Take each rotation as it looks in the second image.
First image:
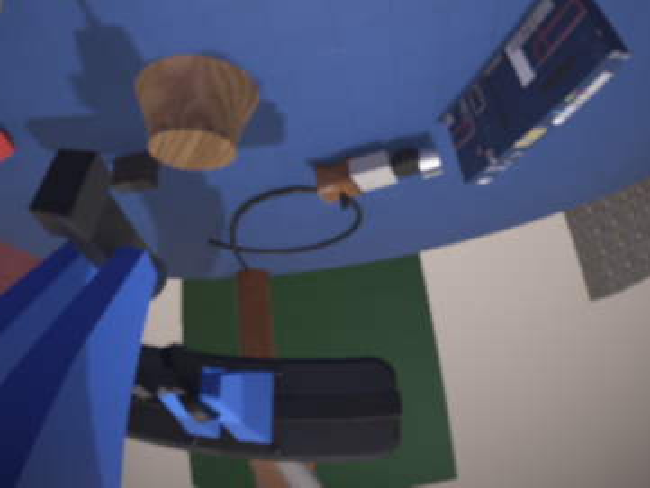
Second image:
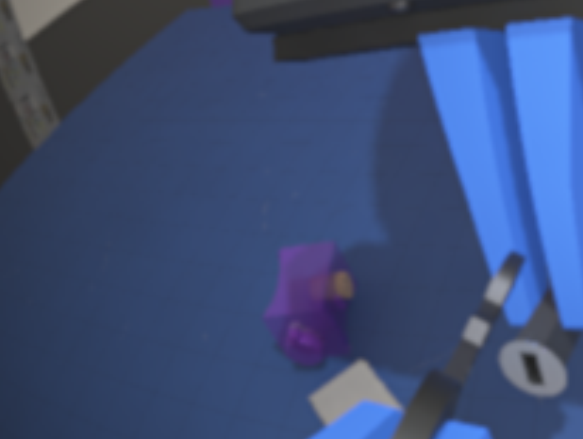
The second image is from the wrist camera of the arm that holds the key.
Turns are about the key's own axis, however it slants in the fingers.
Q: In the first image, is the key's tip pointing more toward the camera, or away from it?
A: toward
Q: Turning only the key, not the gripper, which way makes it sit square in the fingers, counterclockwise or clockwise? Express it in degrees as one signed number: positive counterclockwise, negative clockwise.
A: +30
